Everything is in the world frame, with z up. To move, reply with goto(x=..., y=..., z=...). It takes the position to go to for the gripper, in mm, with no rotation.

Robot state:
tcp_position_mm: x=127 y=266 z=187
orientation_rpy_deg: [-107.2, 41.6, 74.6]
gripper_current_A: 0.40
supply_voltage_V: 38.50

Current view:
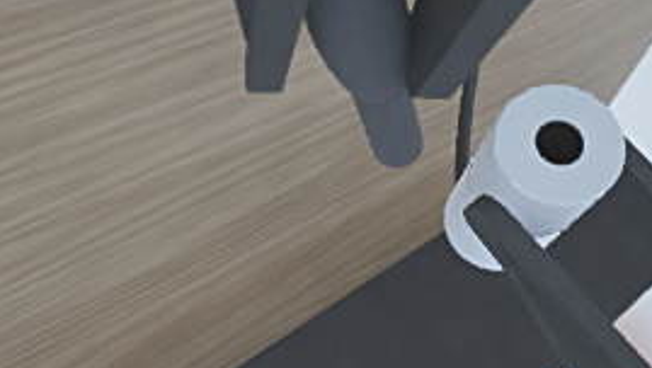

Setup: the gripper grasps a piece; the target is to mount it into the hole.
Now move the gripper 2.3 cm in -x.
goto(x=104, y=266, z=187)
